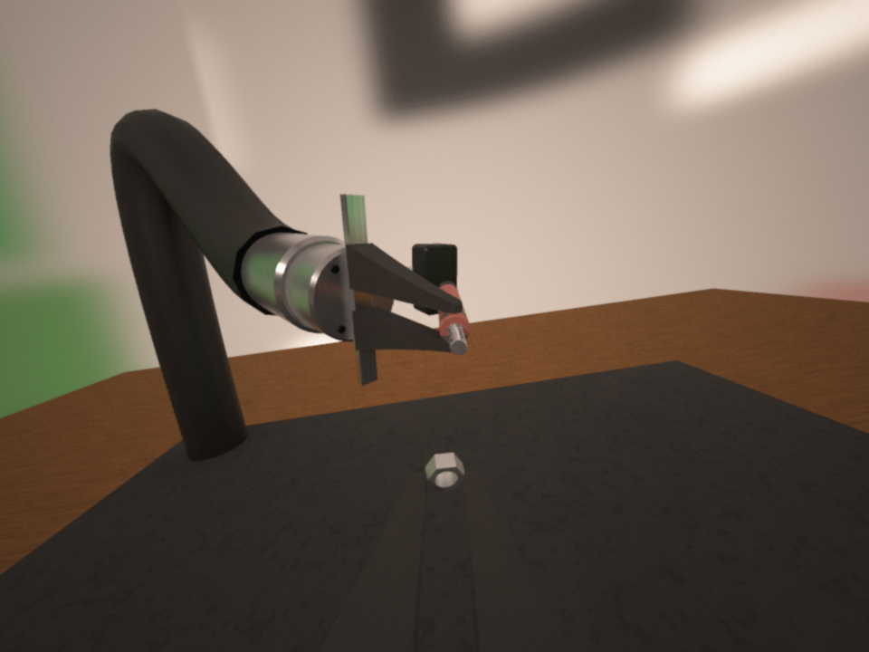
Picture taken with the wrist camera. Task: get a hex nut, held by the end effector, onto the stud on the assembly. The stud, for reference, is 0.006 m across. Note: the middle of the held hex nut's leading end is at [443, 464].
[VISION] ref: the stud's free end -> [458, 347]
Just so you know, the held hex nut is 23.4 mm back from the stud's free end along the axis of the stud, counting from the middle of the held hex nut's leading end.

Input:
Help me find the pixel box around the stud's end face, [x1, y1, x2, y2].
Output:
[450, 339, 467, 355]
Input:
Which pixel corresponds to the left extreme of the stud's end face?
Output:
[450, 348]
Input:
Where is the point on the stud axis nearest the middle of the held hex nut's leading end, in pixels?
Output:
[465, 381]
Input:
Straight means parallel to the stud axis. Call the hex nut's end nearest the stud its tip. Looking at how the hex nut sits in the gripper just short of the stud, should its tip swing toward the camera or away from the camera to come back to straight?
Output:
Its tip should swing 9° away from the camera.
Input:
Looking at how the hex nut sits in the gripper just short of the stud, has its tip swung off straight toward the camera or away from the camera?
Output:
Its tip has swung 9° toward the camera.
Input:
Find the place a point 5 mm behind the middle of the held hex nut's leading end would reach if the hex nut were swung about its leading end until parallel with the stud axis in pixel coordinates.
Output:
[444, 477]
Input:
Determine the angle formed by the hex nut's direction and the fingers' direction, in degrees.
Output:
14
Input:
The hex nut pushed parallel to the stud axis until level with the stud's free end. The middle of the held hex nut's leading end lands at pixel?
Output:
[441, 416]
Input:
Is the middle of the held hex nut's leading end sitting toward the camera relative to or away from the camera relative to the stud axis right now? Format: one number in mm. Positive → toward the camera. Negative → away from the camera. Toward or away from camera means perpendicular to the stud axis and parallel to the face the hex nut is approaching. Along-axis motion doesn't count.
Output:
-26.8
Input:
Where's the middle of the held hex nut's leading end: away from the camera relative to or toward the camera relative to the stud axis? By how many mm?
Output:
26.8 mm away
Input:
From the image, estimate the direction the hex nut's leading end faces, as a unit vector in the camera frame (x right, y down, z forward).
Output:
[-0.13, -0.44, 0.89]
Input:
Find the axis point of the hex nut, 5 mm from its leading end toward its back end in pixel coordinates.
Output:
[446, 479]
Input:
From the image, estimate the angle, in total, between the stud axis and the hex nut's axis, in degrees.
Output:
10
